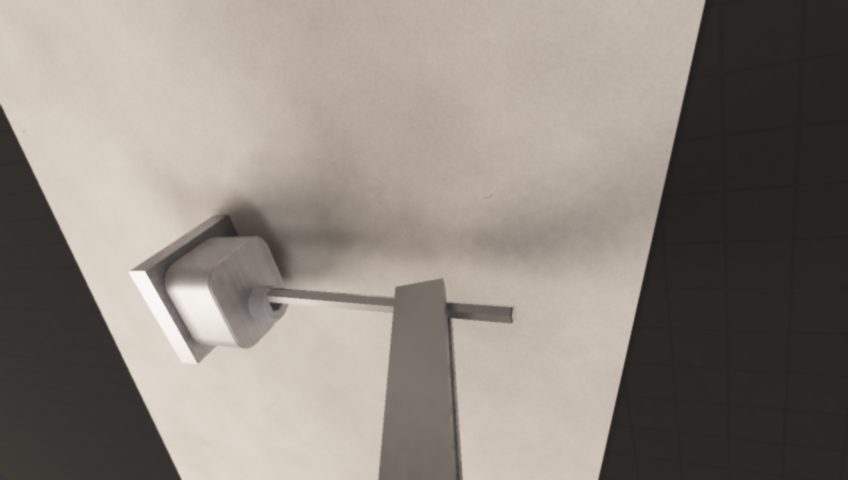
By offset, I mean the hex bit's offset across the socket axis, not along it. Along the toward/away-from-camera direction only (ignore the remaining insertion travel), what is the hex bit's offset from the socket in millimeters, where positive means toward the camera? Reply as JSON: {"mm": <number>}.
{"mm": 3}
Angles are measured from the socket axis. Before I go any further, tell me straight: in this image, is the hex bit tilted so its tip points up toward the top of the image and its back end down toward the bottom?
Yes
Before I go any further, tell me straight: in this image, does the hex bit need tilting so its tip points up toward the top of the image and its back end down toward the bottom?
No
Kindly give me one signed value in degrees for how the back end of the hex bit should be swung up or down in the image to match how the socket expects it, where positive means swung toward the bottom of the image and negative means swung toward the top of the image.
-2°
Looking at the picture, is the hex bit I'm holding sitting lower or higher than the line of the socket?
higher
